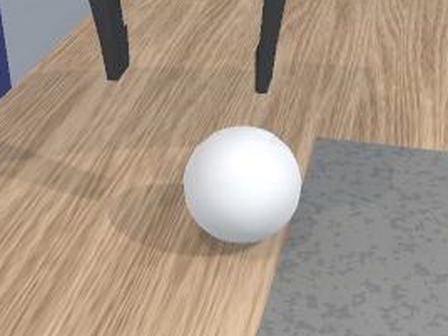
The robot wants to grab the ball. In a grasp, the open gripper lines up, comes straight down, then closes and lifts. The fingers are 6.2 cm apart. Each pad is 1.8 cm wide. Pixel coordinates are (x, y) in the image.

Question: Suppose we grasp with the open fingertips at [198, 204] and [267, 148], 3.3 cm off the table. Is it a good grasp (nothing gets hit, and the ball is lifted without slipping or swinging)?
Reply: Yes
